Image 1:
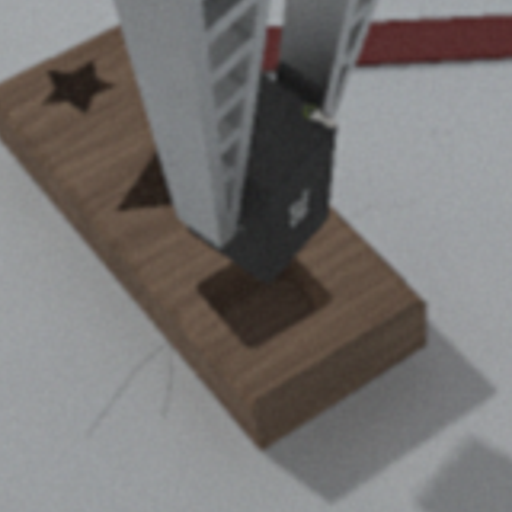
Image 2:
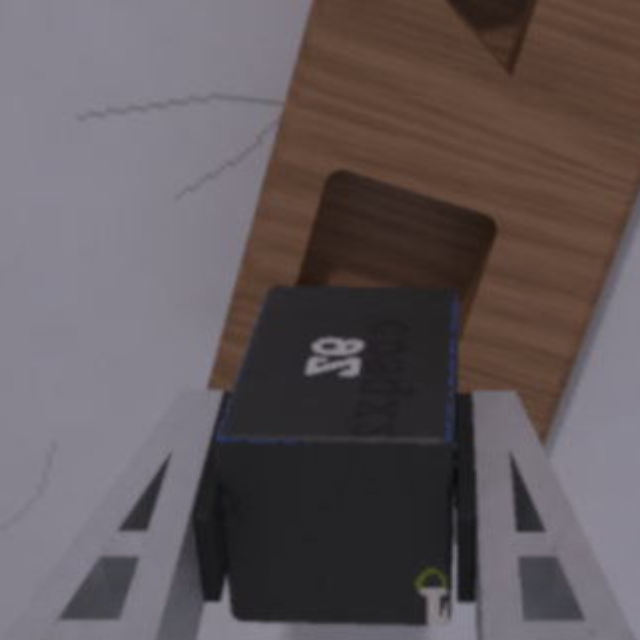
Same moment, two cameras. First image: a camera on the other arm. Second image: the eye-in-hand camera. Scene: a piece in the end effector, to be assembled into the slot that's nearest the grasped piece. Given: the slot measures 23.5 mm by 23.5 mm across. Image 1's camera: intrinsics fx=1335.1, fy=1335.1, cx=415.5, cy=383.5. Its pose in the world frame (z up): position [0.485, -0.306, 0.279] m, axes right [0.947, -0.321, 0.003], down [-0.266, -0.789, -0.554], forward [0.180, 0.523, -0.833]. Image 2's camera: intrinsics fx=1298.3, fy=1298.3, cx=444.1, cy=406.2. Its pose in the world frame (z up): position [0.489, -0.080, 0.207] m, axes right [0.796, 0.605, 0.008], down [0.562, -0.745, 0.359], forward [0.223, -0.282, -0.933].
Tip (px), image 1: [258, 224]
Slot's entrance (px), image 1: [263, 292]
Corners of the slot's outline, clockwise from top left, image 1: [191, 285], [276, 236], [336, 299], [250, 352]
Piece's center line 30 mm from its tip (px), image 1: [260, 135]
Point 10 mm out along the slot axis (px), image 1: [259, 264]
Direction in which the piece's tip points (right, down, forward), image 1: [-0.11, 0.45, 0.89]
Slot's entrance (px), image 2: [390, 275]
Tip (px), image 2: [364, 370]
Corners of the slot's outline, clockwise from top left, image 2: [329, 164], [502, 219], [447, 379], [282, 330]
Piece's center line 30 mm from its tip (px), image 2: [338, 521]
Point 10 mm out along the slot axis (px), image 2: [387, 296]
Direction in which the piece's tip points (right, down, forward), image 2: [0.03, -0.50, 0.87]
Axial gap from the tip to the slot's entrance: 0.0281 m
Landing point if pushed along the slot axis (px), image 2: [375, 301]
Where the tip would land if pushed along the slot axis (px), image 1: [270, 305]
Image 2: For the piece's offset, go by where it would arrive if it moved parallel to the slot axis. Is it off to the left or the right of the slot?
left
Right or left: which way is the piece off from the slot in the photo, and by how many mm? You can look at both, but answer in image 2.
Left, 1.6 mm
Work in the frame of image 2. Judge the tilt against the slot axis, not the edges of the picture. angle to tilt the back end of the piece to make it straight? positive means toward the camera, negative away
+9°
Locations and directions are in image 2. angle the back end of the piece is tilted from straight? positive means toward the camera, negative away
-9°
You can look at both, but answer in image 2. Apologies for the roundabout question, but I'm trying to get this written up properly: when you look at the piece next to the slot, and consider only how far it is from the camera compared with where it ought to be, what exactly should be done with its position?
Move it closer to the camera
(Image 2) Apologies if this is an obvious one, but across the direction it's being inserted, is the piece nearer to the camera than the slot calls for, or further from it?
further
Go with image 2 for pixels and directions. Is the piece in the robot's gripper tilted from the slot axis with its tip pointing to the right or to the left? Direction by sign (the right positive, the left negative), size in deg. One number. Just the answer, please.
+1
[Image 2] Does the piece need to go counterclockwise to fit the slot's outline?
No
